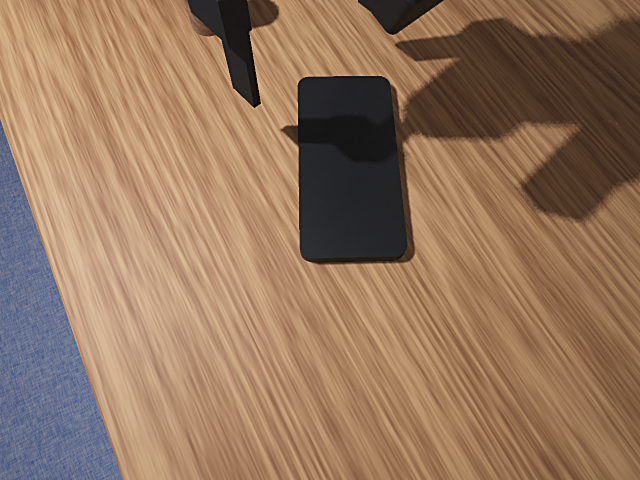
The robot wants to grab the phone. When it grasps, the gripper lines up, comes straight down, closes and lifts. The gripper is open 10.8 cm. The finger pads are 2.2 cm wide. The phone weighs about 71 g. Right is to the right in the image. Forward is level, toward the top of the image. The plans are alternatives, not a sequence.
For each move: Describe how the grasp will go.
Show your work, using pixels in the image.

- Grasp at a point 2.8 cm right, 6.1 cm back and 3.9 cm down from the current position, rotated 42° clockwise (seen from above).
Open fingertips: (274, 161) and (426, 160)
Their height above the table: 0.4 cm
Way in: clear.
The fingers overlap it by 0.4 cm from their tips.
Width at the pads: 6.9 cm
Once gripped, the pads press on it head-on.
Weight: about 71 g
Center of mass: (348, 162), 0.1 cm horizontally from the middle of where it's gripped
The pads can hold that.
Answer: It's held firmly, and lifts cleanly.

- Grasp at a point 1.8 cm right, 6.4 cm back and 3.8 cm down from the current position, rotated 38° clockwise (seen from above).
Open fingertips: (260, 167) and (412, 158)
Their height above the table: 0.5 cm
Way in: clear.
The fingers overlap it by 0.4 cm from their tips.
Width at the pads: 7.0 cm
Once gripped, the pads press on it head-on.
Weight: about 71 g
Center of mass: (348, 162), 0.1 cm horizontally from the middle of where it's gripped
The pads can hold that.
Answer: It's held firmly, and lifts cleanly.

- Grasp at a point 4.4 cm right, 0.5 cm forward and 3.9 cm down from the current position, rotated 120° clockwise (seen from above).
Open fingertips: (352, 33) and (389, 144)
Their height above the table: 0.5 cm
Way in: a finger hits the phone at (379, 149).
Answer: A finger hits the phone on the way in.

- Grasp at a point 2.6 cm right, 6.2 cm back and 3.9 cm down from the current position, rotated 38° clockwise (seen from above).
Open fingertips: (271, 166) and (423, 156)
Their height above the table: 0.4 cm
Way in: clear.
The fingers overlap it by 0.4 cm from their tips.
Width at the pads: 7.0 cm
Once gripped, the pads press on it head-on.
Weight: about 71 g
Center of mass: (348, 162), 0.1 cm horizontally from the middle of where it's gripped
The pads can hold that.
Answer: It's held firmly, and lifts cleanly.
